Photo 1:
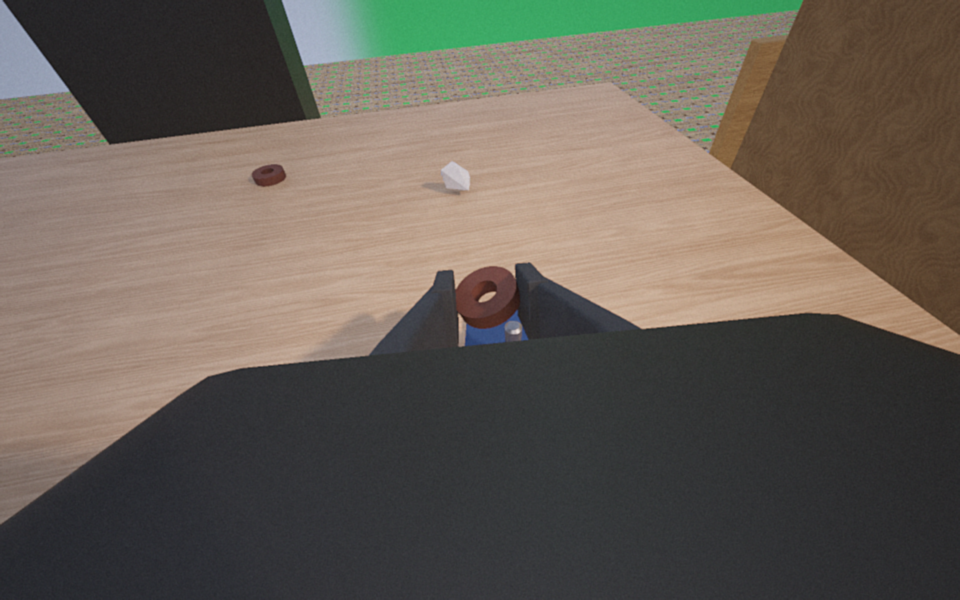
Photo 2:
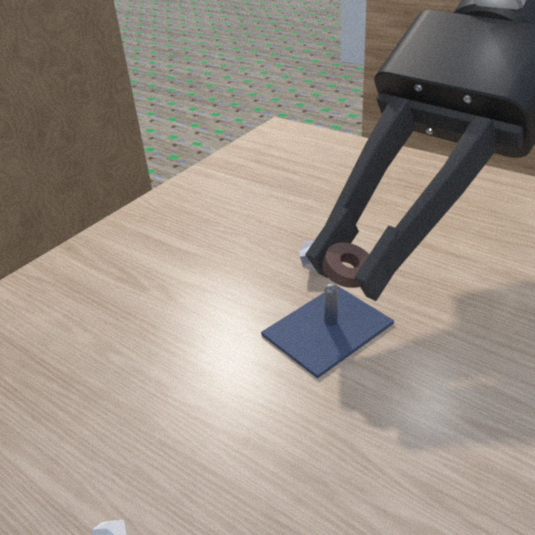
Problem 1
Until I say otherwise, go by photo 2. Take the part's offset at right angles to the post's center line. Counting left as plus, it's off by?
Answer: -9.2 mm

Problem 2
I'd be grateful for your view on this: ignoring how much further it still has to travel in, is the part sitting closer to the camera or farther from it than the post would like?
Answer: closer

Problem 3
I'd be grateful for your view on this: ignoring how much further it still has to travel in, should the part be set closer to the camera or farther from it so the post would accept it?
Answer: farther

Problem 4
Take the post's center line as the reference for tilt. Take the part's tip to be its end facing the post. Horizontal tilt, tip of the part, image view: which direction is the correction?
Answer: Right

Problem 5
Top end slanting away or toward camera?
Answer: toward

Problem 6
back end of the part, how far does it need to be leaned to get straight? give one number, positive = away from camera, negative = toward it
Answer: +9°

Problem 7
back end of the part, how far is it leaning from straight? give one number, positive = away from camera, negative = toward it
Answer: -9°
